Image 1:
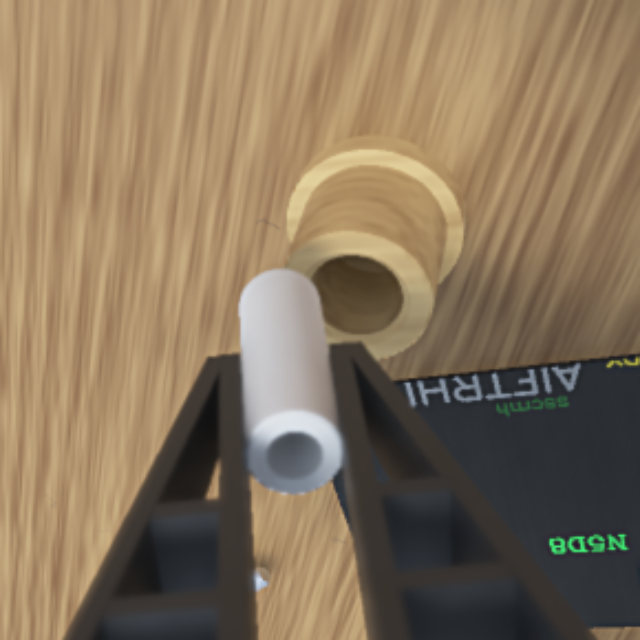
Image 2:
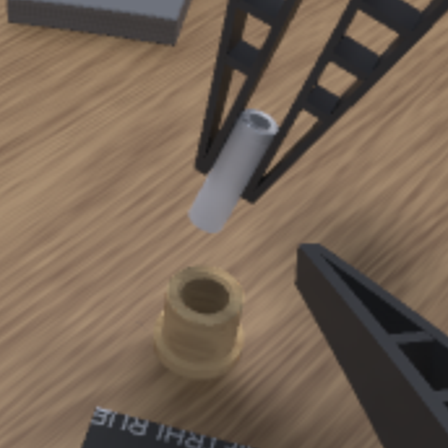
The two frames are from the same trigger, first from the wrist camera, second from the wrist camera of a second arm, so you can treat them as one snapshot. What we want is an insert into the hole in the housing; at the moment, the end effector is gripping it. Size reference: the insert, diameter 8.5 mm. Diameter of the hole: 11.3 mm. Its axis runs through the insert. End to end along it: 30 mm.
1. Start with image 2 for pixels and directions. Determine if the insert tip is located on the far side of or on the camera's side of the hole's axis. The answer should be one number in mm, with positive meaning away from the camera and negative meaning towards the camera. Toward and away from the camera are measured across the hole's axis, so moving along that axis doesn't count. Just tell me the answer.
9.9
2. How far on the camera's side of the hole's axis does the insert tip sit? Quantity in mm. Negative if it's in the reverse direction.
-9.9
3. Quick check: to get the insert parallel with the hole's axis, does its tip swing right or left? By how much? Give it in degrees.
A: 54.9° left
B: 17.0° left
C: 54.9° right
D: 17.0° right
D
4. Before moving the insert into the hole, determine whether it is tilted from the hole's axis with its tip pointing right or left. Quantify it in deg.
left, 17.0°
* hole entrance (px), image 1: [354, 300]
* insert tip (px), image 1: [280, 306]
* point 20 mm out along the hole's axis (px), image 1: [324, 409]
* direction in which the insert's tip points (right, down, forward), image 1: [-0.03, -0.56, 0.83]
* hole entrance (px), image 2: [205, 292]
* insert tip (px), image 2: [205, 219]
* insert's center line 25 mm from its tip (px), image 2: [251, 137]
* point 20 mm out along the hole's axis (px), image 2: [215, 231]
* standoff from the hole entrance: 13.8 mm
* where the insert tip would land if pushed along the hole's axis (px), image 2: [200, 261]
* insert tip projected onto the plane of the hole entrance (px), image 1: [304, 235]
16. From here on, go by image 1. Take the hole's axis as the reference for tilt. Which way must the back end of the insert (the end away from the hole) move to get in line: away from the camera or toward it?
Away from the camera
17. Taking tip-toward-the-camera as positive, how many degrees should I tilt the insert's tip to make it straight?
13.7 degrees
